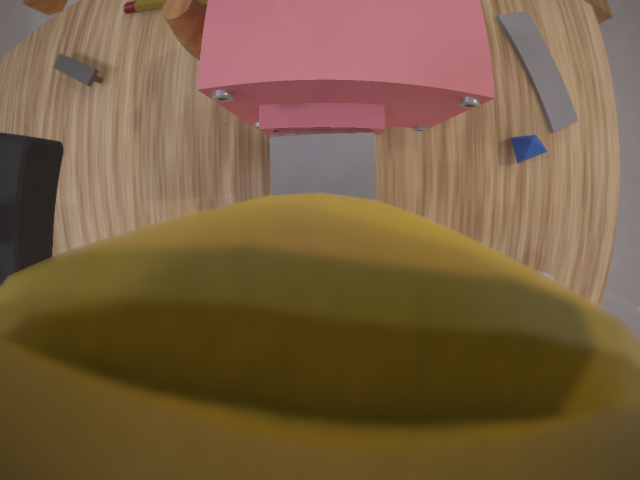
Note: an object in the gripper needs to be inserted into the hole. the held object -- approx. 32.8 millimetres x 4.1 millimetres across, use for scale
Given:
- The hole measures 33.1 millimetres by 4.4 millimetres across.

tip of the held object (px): [321, 134]
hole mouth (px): [322, 130]
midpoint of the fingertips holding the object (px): [327, 286]
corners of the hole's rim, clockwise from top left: [271, 130], [373, 130], [371, 132], [274, 132]
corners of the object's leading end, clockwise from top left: [269, 136], [374, 132], [372, 134], [272, 138]
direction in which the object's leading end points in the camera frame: [-0.03, -0.98, -0.21]
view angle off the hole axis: 80 degrees
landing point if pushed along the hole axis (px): [321, 128]
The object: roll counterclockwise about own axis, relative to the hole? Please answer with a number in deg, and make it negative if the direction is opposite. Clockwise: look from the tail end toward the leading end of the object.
2
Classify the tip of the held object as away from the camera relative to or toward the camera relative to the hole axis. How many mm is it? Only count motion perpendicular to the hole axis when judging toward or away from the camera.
toward, 4 mm
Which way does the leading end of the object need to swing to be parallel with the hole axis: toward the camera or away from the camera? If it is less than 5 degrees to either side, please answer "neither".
neither
